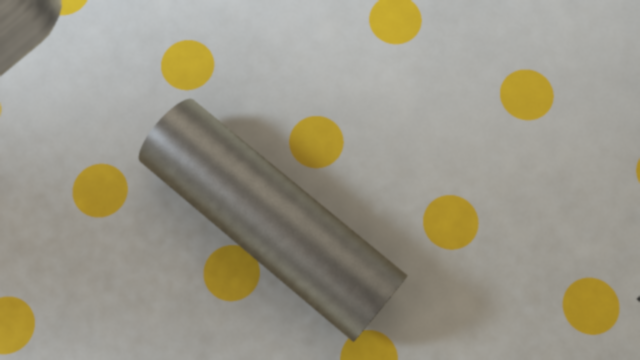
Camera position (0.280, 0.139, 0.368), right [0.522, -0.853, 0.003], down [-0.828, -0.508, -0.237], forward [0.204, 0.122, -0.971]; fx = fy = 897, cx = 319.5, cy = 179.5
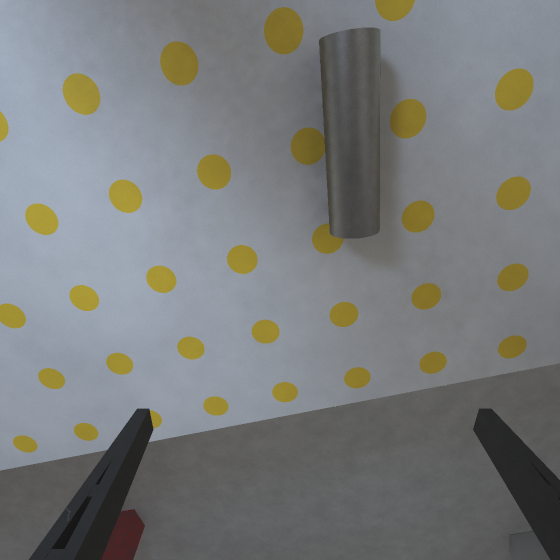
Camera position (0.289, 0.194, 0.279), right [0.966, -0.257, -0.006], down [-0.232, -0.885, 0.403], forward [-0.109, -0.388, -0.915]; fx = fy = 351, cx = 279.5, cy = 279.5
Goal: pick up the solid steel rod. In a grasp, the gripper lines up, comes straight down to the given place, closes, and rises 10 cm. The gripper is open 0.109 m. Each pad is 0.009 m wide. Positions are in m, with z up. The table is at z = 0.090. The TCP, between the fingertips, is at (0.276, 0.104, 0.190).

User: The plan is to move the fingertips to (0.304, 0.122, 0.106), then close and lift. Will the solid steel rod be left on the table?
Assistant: Yes.

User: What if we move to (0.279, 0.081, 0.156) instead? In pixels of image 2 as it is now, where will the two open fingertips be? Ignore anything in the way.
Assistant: (204, 397) and (447, 397)

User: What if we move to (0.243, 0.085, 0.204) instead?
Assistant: (69, 511) and (398, 512)

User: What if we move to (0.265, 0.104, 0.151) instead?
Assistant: (159, 356) and (407, 355)

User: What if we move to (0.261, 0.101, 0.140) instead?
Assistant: (162, 349) and (391, 348)

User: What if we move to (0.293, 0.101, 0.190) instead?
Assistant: (204, 415) and (531, 416)

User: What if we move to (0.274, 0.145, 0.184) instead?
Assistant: (100, 309) and (456, 308)

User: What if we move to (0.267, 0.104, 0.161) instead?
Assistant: (155, 370) and (419, 370)

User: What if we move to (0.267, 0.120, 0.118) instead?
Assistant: (170, 291) and (385, 291)
